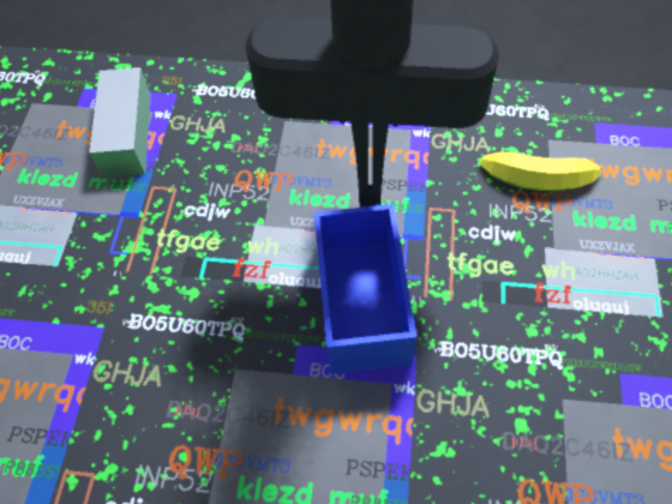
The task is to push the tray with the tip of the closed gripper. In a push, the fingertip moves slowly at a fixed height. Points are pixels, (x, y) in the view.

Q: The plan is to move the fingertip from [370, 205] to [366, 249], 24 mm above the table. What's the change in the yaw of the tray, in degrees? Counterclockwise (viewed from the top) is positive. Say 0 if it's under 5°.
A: 0
